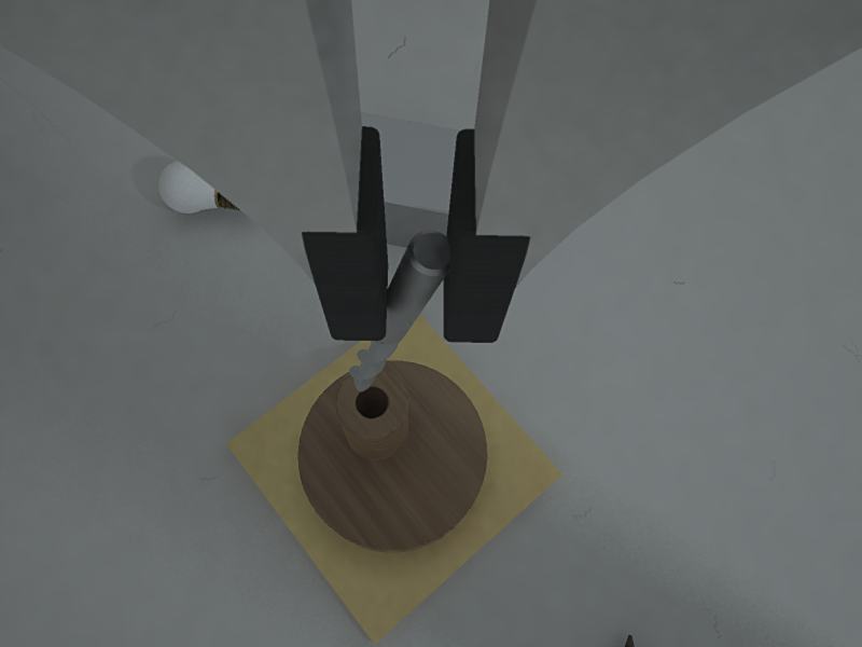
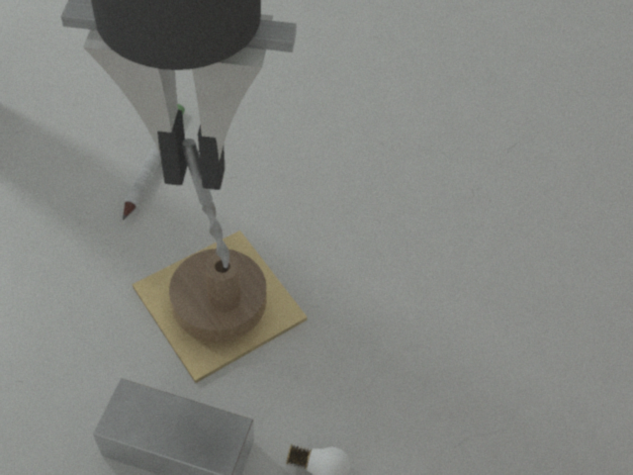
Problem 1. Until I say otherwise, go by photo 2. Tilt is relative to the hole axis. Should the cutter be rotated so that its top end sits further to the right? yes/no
yes
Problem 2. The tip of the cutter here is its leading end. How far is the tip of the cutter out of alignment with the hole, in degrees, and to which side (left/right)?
9 degrees, right
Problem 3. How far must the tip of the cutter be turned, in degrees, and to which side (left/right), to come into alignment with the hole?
9 degrees, left
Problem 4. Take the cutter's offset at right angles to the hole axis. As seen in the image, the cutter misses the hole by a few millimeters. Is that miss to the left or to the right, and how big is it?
To the right, 2 mm
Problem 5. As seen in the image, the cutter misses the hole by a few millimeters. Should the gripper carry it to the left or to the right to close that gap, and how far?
To the left, 2 mm
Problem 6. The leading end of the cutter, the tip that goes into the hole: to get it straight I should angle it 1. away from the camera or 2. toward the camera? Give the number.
1
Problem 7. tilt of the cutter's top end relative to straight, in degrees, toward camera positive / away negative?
-7°
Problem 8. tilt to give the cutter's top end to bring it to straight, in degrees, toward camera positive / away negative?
+7°
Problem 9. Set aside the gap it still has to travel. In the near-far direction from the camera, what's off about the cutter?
It's too near the camera.
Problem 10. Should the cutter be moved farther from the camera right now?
Yes
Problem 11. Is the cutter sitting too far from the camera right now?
No
